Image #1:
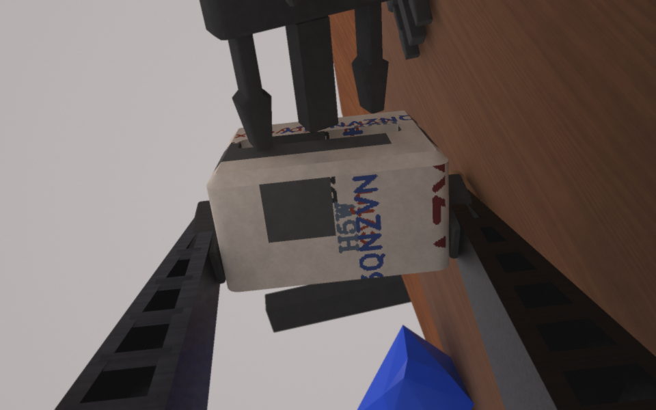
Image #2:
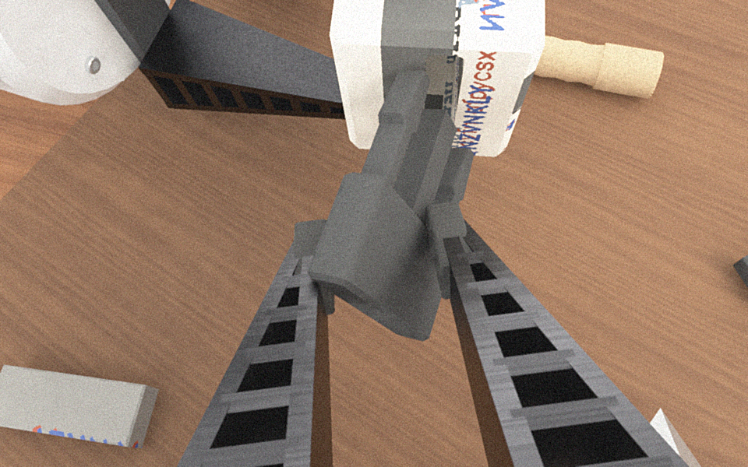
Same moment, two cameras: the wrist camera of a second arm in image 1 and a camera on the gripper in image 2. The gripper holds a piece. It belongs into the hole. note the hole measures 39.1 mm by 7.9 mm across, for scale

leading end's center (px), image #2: (439, 117)
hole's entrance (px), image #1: (319, 135)
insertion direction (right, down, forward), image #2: [0.09, -0.94, 0.32]
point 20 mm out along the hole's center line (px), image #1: (310, 50)
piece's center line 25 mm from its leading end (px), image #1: (306, 19)
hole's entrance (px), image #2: (439, 107)
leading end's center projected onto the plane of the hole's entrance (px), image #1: (319, 135)
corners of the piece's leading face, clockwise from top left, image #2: (397, 71), (424, 70), (474, 156), (451, 154)
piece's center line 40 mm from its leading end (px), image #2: (385, 278)

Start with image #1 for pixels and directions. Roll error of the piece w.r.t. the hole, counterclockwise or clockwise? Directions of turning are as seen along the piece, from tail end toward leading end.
counterclockwise

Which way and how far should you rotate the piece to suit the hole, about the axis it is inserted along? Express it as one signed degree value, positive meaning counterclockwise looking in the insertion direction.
-25°
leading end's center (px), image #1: (318, 124)

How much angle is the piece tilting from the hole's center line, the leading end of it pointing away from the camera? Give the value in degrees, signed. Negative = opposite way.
13

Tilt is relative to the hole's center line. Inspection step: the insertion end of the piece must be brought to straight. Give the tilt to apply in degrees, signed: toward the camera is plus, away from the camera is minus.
13°

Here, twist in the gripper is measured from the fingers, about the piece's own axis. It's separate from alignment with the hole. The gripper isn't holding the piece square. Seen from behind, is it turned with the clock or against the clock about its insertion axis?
It's turned against the clock.

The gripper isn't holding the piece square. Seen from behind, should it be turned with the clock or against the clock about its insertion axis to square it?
It should be turned with the clock.
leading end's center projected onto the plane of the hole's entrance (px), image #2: (440, 107)
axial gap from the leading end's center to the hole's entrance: 2.6 mm
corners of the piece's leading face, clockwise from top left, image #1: (248, 140), (371, 101), (385, 109), (258, 152)
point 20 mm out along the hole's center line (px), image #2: (434, 186)
